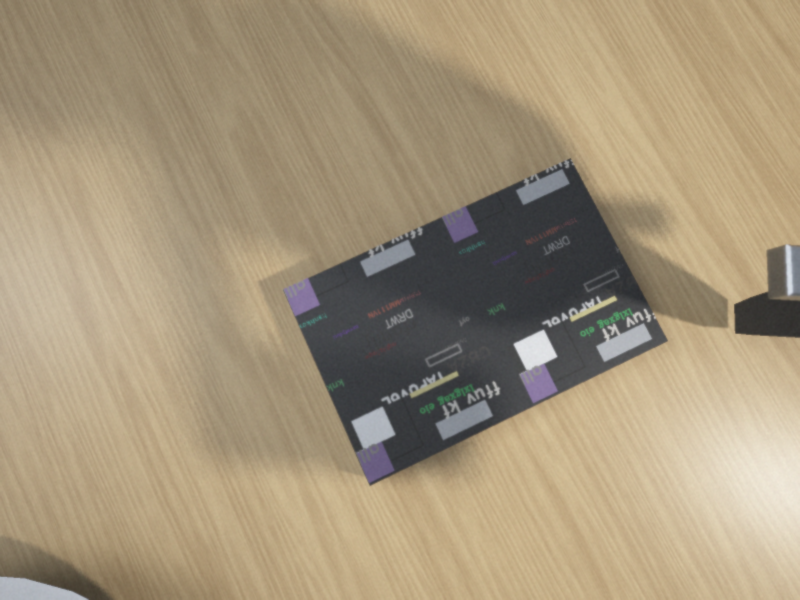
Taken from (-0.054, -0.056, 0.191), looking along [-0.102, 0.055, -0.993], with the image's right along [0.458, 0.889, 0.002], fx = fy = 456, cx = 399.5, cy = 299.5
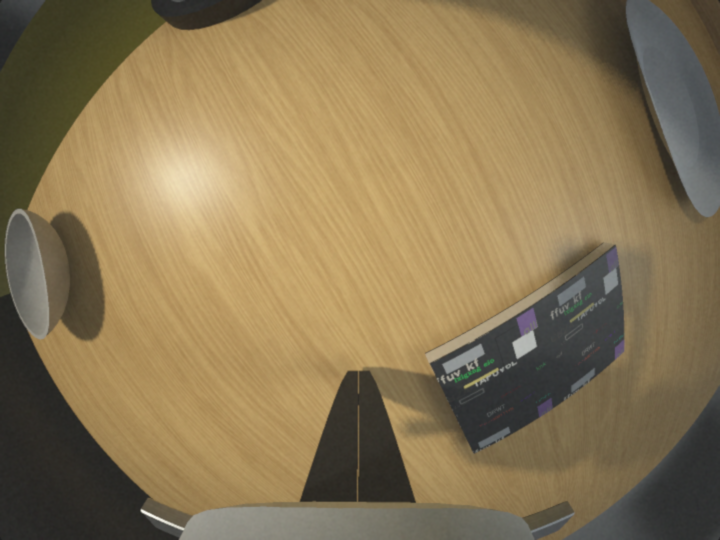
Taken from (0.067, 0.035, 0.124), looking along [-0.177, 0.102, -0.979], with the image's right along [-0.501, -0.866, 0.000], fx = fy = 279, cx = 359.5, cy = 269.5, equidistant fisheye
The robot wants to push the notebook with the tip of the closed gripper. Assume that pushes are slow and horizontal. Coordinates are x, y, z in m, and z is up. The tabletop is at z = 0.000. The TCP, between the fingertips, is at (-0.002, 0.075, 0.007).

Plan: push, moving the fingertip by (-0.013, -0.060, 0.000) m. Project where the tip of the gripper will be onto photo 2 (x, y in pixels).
(476, 341)

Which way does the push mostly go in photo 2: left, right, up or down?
right

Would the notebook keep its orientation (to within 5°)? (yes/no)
no
